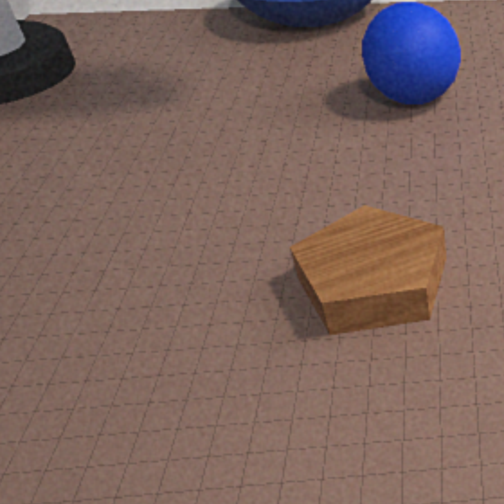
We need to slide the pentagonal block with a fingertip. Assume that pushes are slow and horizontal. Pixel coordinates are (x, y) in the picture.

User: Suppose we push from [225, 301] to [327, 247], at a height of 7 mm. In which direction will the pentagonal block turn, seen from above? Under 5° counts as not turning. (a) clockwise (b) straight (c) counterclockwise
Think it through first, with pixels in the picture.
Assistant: In the picture, it goes mostly right.
The center of mass is at [372, 267]. Projected to the push's height, it's at [373, 271].
The push's line passes above the center of mass.
Pushing right, above the center of mass, turns it clockwise.
Answer: a
